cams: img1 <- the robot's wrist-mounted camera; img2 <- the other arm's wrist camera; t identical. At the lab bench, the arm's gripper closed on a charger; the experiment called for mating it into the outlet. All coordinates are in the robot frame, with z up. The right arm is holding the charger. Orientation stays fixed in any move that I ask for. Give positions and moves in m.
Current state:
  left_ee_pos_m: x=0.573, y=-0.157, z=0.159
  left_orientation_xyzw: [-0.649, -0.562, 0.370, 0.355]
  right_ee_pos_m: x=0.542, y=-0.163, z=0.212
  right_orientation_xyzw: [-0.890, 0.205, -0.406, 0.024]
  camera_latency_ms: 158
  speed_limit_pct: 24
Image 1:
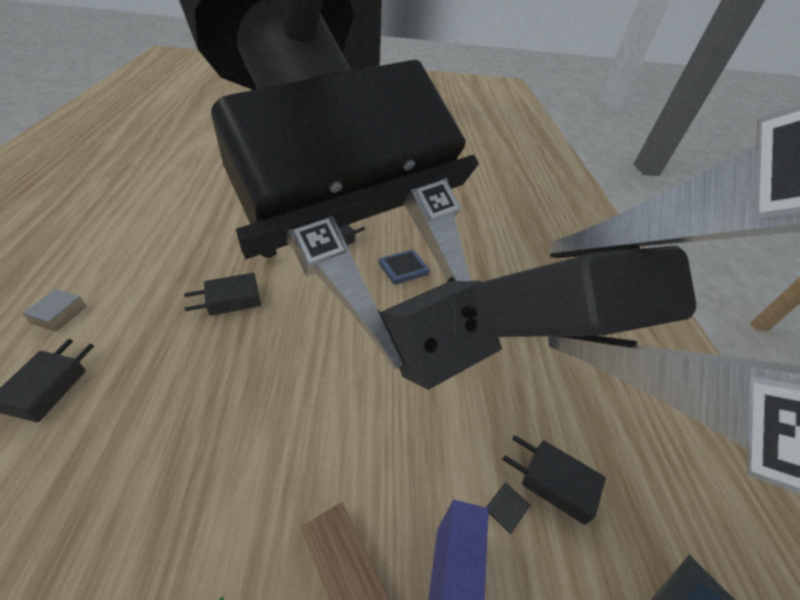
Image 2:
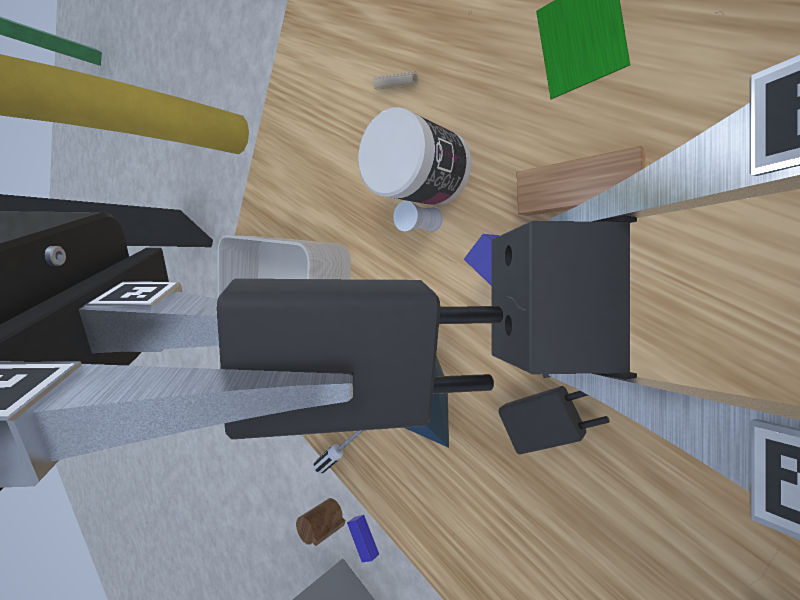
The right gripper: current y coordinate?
-0.163
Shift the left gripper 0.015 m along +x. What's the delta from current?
x=0.015, y=0.000, z=0.000
